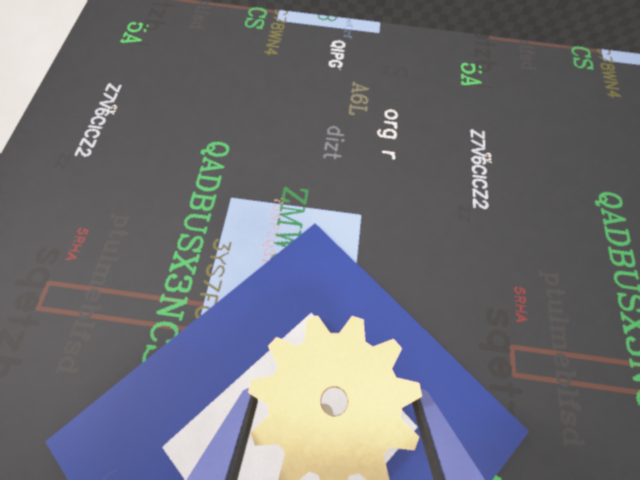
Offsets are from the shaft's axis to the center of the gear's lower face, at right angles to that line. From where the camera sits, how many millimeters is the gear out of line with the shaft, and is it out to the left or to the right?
1.7 mm, to the right
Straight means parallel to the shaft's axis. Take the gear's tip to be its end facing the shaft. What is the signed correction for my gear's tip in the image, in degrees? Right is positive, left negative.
-4°
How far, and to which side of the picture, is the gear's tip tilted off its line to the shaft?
4° to the right
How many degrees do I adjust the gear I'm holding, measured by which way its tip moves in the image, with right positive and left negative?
-4°
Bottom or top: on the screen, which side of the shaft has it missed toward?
top
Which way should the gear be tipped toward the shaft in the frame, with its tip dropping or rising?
dropping
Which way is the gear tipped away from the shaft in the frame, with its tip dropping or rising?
rising
